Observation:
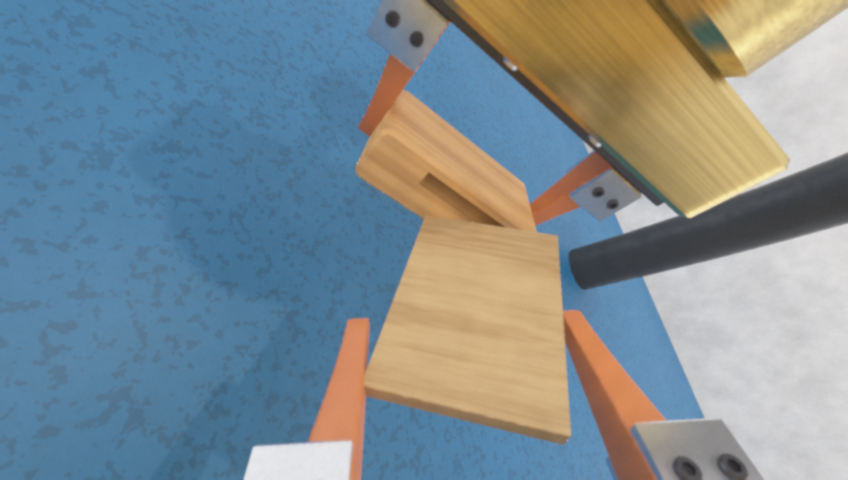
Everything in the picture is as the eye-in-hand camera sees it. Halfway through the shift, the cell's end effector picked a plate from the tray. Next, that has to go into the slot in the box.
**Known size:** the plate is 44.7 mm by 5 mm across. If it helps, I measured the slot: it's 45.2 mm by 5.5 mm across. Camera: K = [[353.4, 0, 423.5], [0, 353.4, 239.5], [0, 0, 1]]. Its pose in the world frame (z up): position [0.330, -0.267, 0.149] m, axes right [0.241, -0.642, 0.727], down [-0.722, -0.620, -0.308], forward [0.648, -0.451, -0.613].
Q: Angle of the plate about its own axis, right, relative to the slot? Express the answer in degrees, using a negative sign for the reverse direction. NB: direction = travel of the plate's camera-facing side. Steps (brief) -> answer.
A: Across its leading end, its midline runs from (425, 220) to (555, 240)
Matched to the slot, that would run from (438, 191) to (533, 265)
So it's rolled about 36° left
Final answer: -36
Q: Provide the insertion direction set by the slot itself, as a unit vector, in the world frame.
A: [0.98, 0.00, -0.21]
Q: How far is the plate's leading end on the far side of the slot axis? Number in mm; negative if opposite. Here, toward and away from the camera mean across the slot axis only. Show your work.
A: Leading end at (488, 230), slot at (475, 214)
Gap along the axis ≈ 3.5 mm
Pushed straight in, it lands at (488, 224)
Its miss has a component of 10.5 px farther from the camera
Scale that way ≈ 2.3 px/mm
Offset = 10.5 / 2.3 = 4.6 mm
Final answer: 4.6
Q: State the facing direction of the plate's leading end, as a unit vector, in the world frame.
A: [0.99, -0.07, -0.08]
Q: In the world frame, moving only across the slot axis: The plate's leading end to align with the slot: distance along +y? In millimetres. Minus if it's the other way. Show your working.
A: Move right ≈ -4.1 mm, along [0.18, -0.51, 0.84]
Move farther from the camera ≈ -4.6 mm, along [-0.11, -0.86, -0.50]
y: -4.1 × -0.51 + -4.6 × -0.86 = 6.0 mm
Final answer: 6.0
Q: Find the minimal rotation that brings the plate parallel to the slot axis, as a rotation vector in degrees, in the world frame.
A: [1, 8, 4]
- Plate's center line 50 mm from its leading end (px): (468, 360)
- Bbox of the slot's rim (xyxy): [418, 172, 527, 251]
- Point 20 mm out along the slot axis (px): (477, 253)
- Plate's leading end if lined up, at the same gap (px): (475, 220)
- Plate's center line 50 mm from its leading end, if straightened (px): (500, 361)
